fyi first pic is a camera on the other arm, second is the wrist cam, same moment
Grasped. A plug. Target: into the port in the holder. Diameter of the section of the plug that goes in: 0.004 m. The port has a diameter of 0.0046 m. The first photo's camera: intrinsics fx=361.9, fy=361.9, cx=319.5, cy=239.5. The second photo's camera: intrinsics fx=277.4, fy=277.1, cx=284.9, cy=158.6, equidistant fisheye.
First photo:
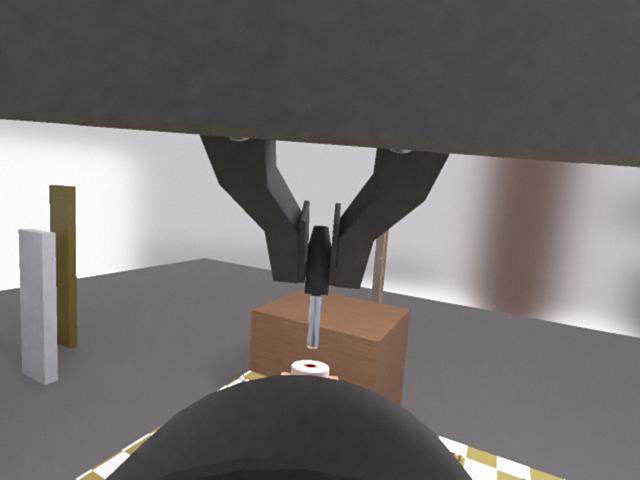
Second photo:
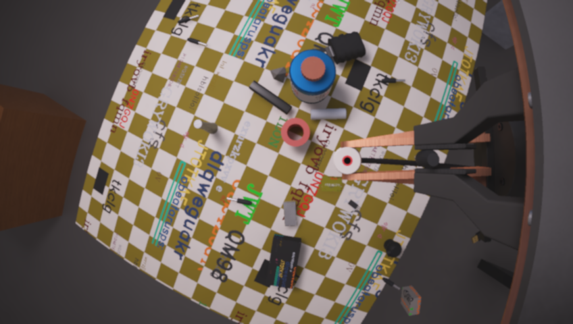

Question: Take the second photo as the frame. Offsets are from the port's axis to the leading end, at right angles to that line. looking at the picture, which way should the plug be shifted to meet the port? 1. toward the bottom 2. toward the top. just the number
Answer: 1

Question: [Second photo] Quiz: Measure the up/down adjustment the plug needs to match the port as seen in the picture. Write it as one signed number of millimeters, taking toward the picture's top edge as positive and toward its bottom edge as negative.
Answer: -2 mm

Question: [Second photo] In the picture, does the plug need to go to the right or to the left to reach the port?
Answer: It needs to go to the left.

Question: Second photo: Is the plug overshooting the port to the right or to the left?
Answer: right

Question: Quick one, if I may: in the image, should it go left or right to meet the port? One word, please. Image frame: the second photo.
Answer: left

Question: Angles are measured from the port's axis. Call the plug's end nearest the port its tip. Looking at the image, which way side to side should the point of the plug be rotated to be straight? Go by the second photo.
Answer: Left
